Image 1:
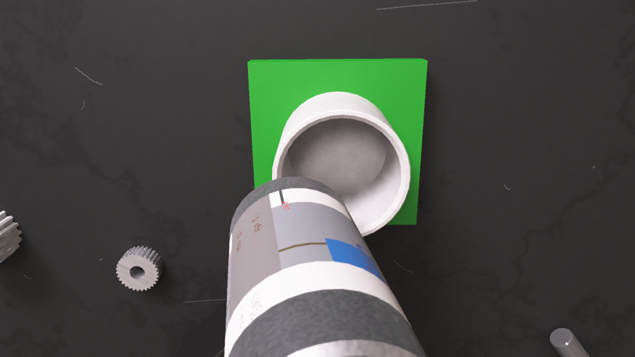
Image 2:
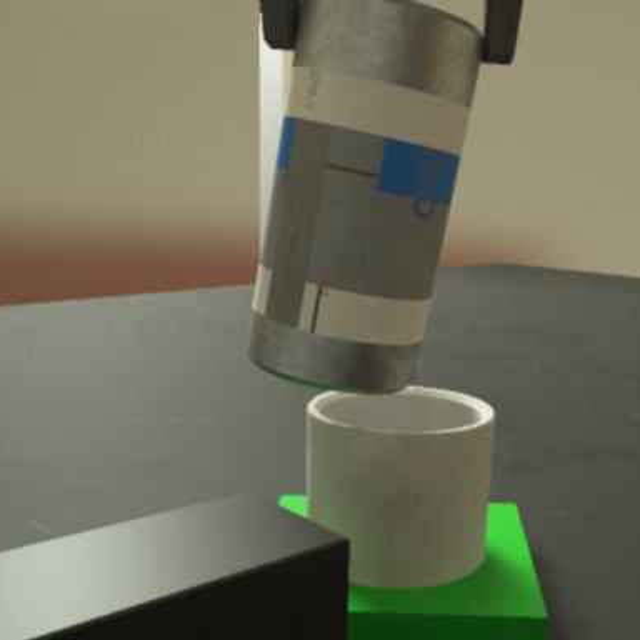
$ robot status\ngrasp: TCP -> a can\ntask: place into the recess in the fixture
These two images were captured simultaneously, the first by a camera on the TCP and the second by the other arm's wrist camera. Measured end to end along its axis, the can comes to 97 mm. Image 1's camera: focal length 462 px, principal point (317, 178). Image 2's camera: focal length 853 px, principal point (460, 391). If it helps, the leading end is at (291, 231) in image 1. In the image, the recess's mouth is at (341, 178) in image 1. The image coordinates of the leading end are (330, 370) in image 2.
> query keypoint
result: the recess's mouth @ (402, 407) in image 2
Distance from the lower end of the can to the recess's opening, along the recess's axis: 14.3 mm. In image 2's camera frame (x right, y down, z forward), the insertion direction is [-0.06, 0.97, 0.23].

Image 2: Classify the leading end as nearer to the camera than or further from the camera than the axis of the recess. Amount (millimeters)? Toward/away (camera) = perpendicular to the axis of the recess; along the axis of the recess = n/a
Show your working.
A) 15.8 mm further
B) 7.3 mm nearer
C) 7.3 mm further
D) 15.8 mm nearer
Image 2: leading end at (330, 370), recess at (402, 407)
Image 1: leading end at (291, 231), recess at (341, 178)
Let g be the gap along the axis, d the offset away from image 2's camera, and s the offset to the right in image 2
s ≈ -21.5 mm
In image 2 it looks 9.7 mm out along the axis: 0.97 g + 0.25 d + 0.01 s = 9.7
In image 1 it looks 17.8 mm out along the axis: 0.34 g - 0.94 d + 0.09 s = 17.8
Solving: g = 14.3 mm, d = -15.8 mm
=> D

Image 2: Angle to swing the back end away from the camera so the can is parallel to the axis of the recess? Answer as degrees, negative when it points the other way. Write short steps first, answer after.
If it were straight, the can would be seen about 78° from end-on
It's seen about 76° from end-on
Its back end leans 78 - 76 = 2° nearer to the camera, so its leading end points further from the camera
=> 2
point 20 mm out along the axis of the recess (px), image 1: (344, 196)
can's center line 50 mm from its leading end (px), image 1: (308, 306)
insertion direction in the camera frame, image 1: [0.00, -0.33, 0.94]
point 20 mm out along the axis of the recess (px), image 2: (404, 343)
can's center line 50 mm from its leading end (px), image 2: (363, 194)
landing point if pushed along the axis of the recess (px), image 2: (329, 418)
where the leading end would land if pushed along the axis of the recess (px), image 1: (292, 216)
